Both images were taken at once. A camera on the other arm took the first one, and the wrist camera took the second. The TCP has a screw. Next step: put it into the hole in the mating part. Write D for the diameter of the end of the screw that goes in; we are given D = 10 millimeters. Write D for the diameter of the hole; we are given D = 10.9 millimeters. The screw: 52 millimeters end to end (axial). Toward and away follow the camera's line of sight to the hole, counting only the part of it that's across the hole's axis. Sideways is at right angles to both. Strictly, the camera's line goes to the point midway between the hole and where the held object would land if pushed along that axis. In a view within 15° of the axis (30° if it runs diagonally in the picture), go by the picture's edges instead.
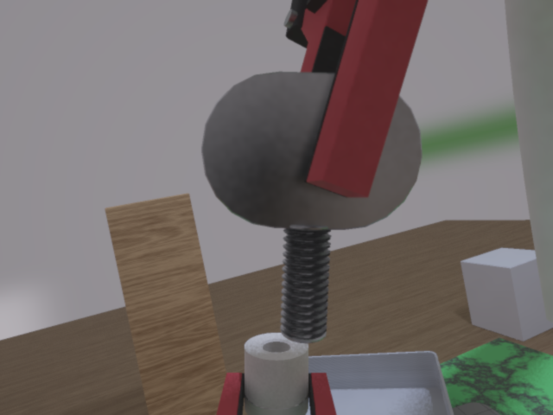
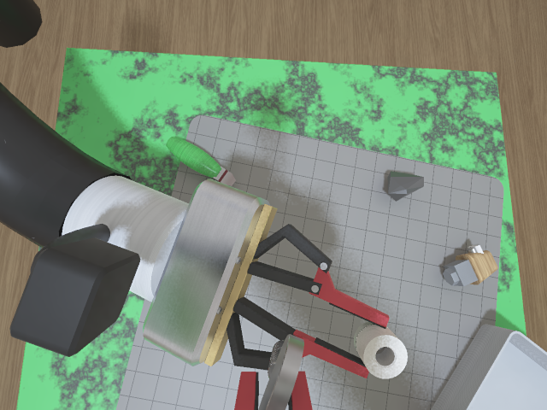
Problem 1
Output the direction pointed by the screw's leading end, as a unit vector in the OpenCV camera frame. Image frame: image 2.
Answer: [0.09, 0.00, 1.00]

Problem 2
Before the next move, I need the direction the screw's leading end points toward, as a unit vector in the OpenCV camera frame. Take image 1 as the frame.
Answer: [-0.03, 0.99, 0.12]

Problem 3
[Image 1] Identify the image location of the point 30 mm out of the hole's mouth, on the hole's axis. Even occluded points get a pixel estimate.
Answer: (276, 268)

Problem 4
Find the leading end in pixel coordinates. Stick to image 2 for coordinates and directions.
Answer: (282, 350)

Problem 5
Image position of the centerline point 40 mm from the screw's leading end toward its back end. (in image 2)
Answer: (275, 396)

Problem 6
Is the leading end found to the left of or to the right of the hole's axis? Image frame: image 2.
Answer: left

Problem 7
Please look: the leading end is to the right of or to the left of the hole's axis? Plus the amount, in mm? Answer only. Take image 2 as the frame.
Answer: left, 47 mm

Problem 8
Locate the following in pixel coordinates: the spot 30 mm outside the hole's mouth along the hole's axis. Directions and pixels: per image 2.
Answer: (406, 384)

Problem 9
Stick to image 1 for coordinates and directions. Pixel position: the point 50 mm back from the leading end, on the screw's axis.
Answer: (313, 87)

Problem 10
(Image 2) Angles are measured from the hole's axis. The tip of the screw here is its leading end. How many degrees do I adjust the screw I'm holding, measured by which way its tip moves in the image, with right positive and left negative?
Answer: -5°

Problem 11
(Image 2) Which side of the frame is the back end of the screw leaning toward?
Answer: Left

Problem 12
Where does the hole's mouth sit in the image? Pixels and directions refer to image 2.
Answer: (385, 356)

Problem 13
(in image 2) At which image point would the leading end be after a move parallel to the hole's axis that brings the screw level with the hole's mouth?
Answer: (281, 328)

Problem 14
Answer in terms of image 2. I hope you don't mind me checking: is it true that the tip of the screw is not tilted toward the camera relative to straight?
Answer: Yes

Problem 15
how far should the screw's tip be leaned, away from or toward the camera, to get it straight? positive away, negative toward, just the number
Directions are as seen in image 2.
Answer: -2°

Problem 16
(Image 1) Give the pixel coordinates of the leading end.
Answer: (303, 332)

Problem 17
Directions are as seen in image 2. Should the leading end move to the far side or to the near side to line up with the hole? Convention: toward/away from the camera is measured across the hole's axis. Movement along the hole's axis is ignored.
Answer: far side

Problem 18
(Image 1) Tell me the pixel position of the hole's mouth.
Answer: (276, 345)

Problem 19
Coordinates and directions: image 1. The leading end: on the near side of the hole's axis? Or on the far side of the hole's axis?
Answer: near side
